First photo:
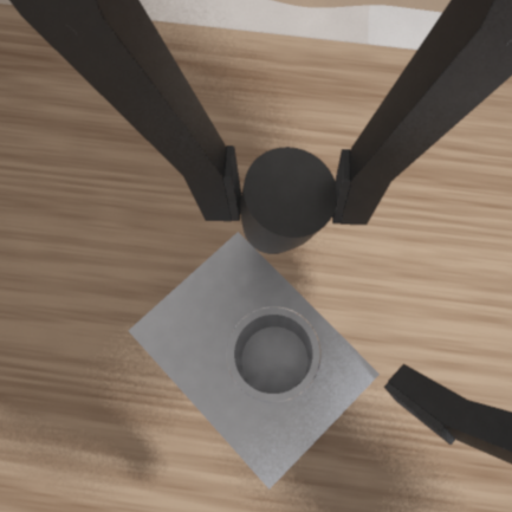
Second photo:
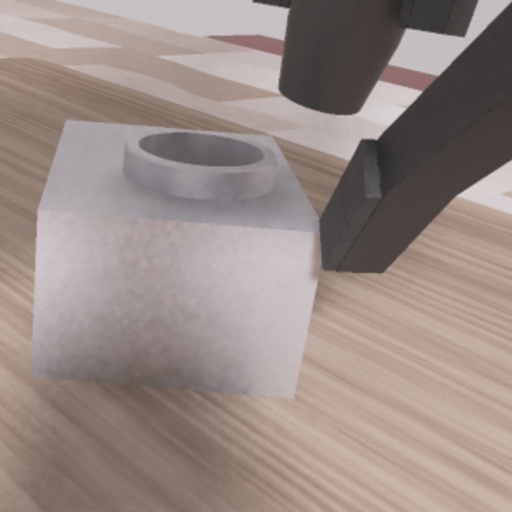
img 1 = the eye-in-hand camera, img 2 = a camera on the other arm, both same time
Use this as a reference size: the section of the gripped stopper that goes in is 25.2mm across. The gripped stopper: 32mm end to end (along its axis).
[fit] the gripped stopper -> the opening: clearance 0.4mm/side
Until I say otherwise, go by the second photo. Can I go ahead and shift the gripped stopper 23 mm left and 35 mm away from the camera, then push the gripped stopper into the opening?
Not yet. That move goes the wrong way. Swing the gripped stopper's upper end 8° left and 7° away from the camera, pivoting on its lower end. Shift the gripped stopper 23 mm left and 35 mm towards the camera. Then push it straight in.
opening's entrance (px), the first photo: (273, 353)
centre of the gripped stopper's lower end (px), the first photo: (271, 226)
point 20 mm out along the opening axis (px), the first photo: (272, 348)
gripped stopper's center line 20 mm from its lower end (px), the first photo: (283, 206)
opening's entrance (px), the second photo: (201, 148)
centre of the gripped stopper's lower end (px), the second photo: (319, 97)
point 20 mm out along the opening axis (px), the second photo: (214, 46)
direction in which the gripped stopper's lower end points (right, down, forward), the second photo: [-0.18, 0.79, 0.58]
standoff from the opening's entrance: 6 mm
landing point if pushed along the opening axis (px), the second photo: (314, 124)
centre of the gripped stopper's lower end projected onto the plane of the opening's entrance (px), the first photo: (272, 232)
